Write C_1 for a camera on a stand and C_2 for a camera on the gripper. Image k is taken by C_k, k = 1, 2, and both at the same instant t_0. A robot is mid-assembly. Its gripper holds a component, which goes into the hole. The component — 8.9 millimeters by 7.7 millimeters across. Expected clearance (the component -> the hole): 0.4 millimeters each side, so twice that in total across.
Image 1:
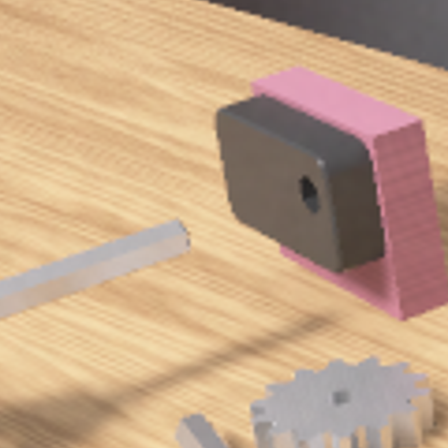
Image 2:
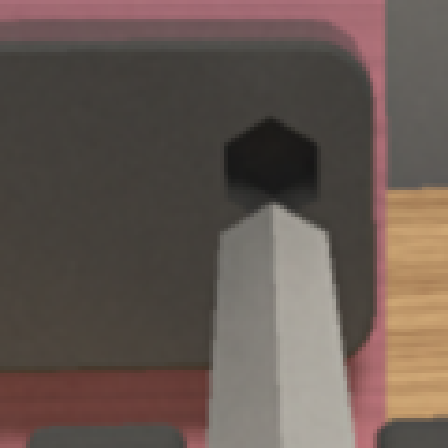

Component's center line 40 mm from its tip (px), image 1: (18, 294)
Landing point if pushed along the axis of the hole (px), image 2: (270, 162)

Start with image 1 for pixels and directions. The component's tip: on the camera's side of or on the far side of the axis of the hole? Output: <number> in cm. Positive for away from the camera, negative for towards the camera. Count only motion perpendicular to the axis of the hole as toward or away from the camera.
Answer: -0.03
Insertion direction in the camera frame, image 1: [0.83, -0.29, 0.47]
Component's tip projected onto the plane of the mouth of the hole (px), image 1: (309, 191)
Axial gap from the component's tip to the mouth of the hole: 3.24 cm
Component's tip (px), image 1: (182, 236)
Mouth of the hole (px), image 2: (271, 171)
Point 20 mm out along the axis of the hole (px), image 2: (274, 229)
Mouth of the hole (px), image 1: (309, 194)
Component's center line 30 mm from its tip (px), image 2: (279, 402)

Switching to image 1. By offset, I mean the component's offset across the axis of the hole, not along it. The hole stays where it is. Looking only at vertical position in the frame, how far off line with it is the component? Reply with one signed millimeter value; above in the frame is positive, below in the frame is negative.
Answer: +0.8 mm
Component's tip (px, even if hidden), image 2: (274, 261)
